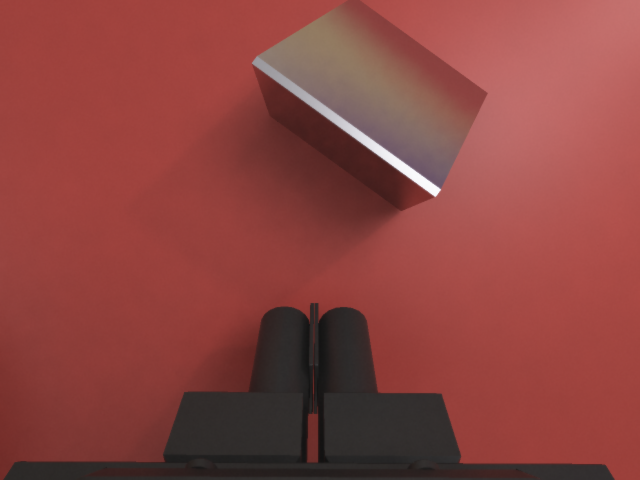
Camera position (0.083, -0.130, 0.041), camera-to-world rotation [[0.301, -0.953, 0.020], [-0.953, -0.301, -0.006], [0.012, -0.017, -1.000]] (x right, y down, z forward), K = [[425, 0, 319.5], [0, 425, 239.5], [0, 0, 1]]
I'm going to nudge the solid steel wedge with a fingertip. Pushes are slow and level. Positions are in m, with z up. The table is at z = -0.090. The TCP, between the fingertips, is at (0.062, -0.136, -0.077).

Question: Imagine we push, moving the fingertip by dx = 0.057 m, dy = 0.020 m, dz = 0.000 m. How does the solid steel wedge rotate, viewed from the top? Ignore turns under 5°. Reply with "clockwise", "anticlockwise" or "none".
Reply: clockwise
